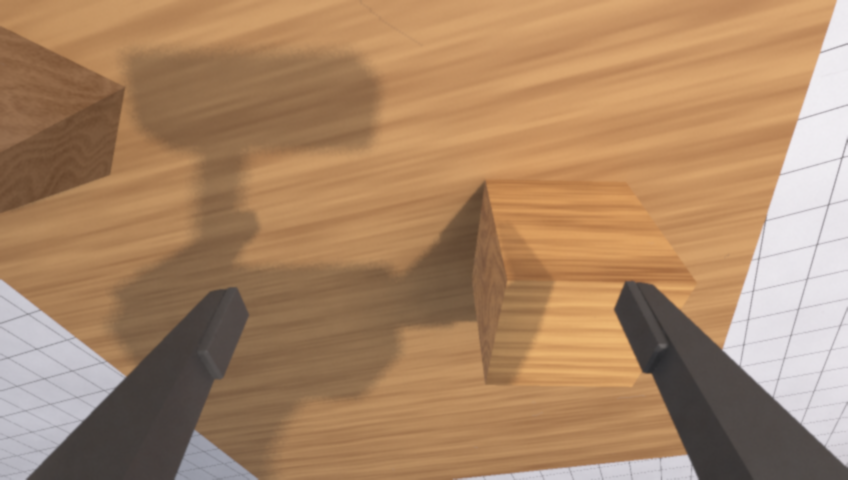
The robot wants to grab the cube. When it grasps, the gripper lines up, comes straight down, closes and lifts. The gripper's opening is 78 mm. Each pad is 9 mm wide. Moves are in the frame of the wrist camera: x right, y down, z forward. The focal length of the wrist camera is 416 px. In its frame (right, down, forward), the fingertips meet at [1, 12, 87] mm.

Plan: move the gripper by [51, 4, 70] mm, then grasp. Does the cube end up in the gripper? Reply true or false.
true

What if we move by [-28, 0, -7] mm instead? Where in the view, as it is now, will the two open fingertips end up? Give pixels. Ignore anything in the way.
[82, 305] and [486, 299]

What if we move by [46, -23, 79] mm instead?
[445, 213] and [641, 210]

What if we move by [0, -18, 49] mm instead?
[308, 224] and [548, 220]

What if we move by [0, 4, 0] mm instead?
[244, 320] and [618, 315]

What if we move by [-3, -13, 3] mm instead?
[238, 239] and [598, 233]

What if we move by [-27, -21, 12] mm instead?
[154, 204] and [481, 198]

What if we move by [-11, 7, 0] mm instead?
[192, 333] and [565, 327]
